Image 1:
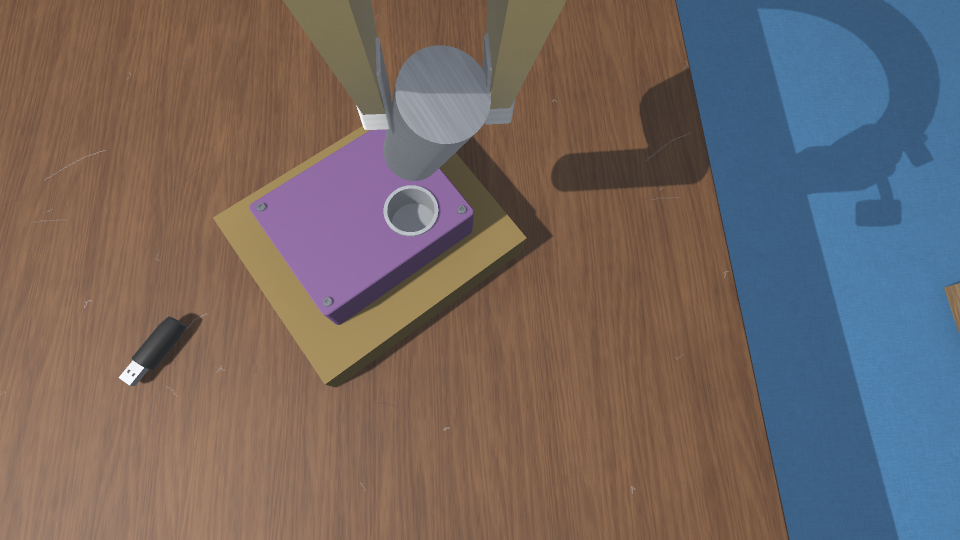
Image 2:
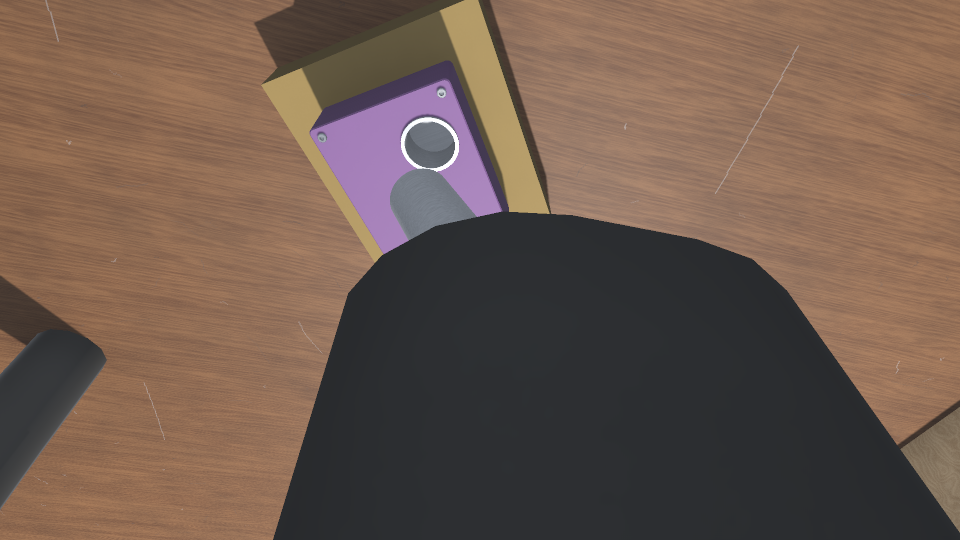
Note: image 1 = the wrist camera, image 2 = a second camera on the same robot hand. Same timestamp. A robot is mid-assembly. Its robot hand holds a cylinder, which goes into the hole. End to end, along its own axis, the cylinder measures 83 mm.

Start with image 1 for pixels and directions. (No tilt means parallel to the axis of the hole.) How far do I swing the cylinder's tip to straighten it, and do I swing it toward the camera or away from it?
21.7°, toward the camera
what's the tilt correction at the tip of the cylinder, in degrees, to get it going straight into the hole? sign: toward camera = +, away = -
+21.7°
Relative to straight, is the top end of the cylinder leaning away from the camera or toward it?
It leans 21.7 degrees toward the camera.
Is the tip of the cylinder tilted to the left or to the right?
The tip is tilted to the left.
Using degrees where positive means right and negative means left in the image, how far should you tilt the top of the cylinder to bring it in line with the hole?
-6.3°
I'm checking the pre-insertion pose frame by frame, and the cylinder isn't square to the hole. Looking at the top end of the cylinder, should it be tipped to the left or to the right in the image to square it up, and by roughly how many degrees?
To the left, about 6.3°
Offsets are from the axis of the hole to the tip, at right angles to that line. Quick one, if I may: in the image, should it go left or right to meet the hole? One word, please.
left
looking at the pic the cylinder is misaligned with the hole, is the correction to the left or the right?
to the left
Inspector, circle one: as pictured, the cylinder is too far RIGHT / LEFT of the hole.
Right
